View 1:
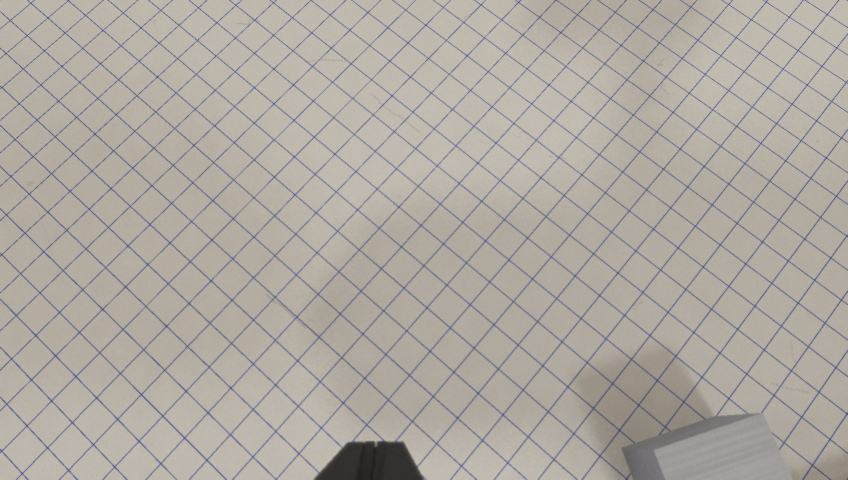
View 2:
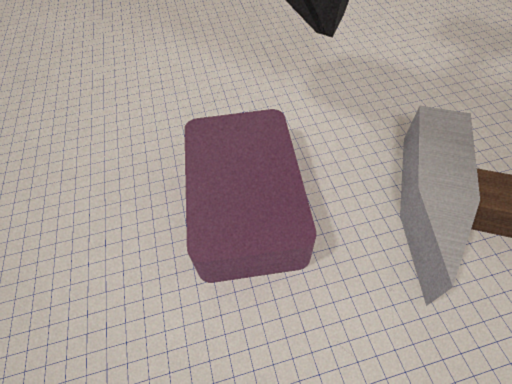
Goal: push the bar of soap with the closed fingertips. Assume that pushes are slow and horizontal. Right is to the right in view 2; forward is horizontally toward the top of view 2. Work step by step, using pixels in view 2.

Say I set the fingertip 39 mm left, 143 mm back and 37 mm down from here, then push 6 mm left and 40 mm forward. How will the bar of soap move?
Center of mass: (244, 188)
Path: (264, 311) to (249, 223)
Looking along the push, its line passes 1 mm left of the center of mass.
That leaves almost no lever to turn it.
Answer: It slides along with almost no turn.
